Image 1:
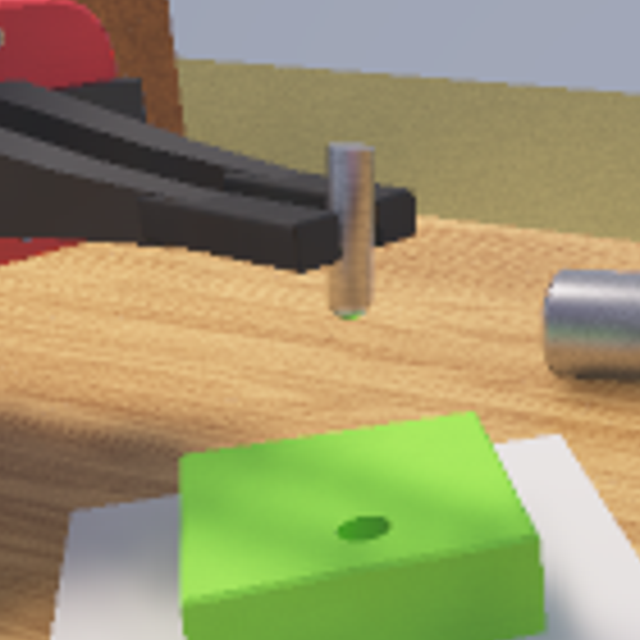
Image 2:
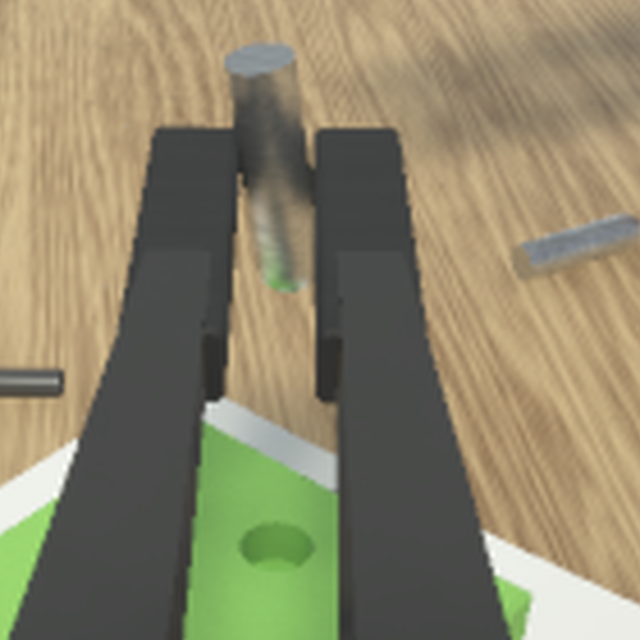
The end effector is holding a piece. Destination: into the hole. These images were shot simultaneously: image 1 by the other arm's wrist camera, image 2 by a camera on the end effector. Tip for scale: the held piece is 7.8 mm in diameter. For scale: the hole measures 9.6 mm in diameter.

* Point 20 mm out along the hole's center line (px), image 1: [354, 429]
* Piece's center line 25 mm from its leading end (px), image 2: [265, 98]
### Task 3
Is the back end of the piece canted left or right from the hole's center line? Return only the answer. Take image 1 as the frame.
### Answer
Right
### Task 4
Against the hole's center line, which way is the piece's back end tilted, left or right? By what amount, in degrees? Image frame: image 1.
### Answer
Right, 6°
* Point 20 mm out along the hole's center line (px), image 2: [280, 435]
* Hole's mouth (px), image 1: [364, 528]
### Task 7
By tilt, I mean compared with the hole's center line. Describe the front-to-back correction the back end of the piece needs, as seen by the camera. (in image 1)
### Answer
Leaning toward the camera
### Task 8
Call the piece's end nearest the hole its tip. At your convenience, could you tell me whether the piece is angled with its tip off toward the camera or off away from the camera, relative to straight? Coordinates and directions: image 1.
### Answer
Toward
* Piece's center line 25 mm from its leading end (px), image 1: [350, 176]
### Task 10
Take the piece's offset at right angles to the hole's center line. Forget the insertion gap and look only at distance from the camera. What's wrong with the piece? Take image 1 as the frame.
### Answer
Too close to the camera.
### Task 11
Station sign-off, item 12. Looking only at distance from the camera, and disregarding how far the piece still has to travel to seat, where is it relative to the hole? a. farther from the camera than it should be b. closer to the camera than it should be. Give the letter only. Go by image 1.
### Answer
b
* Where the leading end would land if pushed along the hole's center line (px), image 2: [282, 536]
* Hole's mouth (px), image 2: [276, 546]
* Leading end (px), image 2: [292, 286]
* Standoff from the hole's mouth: 41.5 mm
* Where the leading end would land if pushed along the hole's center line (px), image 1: [369, 532]
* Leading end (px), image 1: [349, 319]
